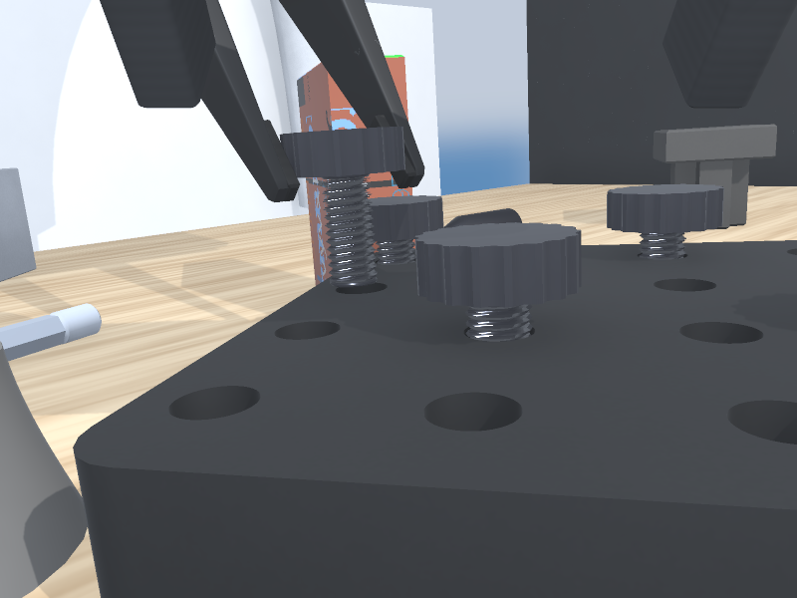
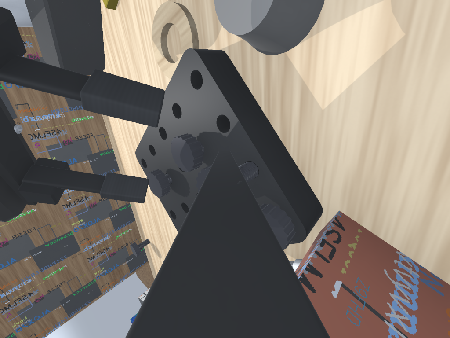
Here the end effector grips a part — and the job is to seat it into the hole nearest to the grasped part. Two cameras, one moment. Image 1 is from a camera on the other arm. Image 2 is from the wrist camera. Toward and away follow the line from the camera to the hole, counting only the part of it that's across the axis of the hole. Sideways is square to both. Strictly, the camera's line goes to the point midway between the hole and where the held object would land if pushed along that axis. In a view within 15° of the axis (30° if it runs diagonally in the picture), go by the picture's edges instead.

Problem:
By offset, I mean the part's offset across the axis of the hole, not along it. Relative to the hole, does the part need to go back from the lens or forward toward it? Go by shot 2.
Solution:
Back from the lens, 1.5 mm.
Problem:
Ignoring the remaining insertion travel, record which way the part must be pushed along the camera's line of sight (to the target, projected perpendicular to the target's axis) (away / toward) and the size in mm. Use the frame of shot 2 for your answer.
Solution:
Away, 1.5 mm
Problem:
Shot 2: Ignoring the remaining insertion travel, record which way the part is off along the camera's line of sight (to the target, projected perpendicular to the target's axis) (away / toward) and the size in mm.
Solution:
Toward, 1.5 mm
